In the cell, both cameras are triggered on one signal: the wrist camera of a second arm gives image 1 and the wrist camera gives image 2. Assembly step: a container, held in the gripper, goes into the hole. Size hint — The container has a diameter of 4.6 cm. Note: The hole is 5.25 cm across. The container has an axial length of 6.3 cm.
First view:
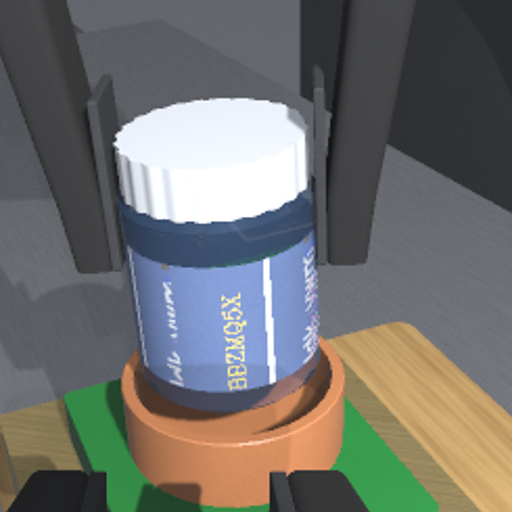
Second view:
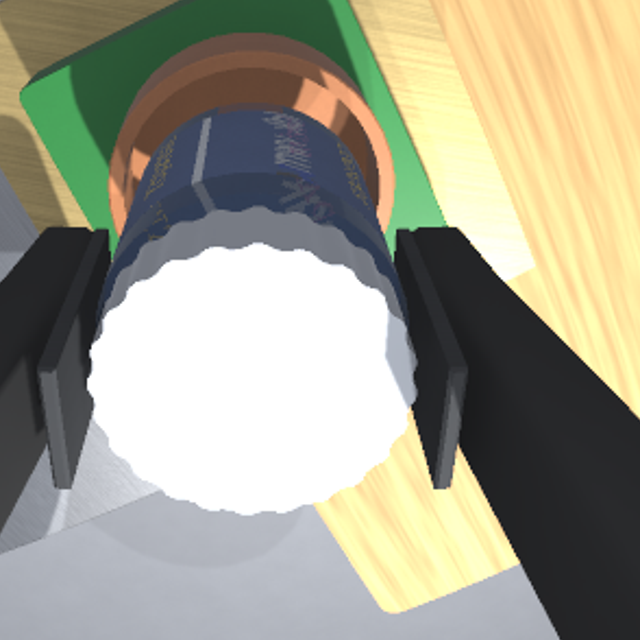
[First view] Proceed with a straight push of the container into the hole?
Yes. It's lined up and straight, so guide it straight in.
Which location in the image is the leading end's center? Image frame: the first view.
(230, 362)
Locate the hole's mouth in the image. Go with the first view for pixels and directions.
(231, 372)
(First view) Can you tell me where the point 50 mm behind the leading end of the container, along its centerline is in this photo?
(215, 185)
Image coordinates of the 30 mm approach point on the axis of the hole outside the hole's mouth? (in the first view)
(227, 273)
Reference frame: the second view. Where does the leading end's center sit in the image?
(252, 211)
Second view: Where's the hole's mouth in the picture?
(252, 194)
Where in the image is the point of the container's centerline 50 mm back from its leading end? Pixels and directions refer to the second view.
(252, 341)
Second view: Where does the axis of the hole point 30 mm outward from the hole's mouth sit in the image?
(257, 258)
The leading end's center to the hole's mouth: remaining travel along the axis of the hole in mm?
4.6 mm
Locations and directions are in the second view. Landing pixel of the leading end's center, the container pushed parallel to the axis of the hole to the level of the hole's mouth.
(251, 202)
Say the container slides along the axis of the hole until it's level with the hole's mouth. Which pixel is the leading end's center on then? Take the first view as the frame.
(231, 376)
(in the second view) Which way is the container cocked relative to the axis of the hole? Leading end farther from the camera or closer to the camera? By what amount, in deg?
0°
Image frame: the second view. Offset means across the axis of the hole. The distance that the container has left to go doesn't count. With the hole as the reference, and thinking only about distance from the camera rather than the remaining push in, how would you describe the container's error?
Further from the camera than the target
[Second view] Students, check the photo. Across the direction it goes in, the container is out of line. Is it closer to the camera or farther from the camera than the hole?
Farther
